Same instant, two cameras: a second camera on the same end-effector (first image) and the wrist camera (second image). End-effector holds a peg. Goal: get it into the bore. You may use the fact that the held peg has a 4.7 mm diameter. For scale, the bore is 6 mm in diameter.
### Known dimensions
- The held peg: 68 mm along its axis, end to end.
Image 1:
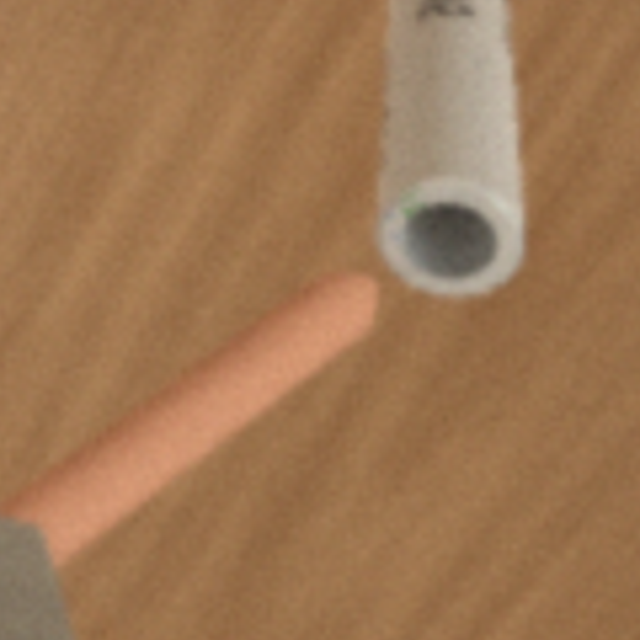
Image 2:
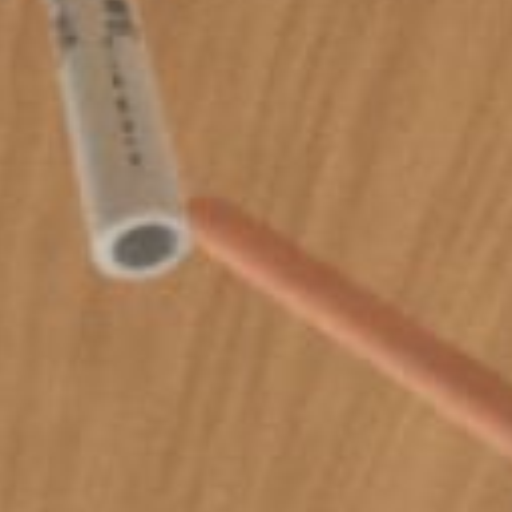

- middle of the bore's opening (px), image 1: (449, 241)
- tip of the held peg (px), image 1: (366, 286)
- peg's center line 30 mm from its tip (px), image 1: (77, 499)
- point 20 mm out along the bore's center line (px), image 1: (450, 425)
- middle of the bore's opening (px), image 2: (144, 246)
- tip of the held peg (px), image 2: (188, 206)
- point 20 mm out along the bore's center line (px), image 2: (185, 427)
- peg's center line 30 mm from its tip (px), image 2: (435, 368)
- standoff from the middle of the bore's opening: 0.6 mm
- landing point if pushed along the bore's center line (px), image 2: (187, 201)
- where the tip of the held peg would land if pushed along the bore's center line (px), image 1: (366, 281)
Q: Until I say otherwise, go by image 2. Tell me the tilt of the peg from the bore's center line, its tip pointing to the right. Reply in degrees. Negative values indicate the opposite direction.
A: -31
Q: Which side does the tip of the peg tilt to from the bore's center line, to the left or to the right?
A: left
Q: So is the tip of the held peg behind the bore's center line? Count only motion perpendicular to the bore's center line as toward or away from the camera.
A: no
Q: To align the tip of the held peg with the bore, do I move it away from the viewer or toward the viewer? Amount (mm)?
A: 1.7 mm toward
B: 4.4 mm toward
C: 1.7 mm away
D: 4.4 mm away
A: D
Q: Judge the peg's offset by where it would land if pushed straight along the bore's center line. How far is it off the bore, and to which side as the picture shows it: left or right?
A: 4.6 mm to the right
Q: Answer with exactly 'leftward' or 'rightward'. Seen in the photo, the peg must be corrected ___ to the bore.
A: leftward
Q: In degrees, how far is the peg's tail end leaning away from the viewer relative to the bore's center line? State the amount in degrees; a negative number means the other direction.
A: -5
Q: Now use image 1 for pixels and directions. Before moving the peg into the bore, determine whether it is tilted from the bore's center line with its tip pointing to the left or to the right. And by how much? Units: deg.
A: right, 31°
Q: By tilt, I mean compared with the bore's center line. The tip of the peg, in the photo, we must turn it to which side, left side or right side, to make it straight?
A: left
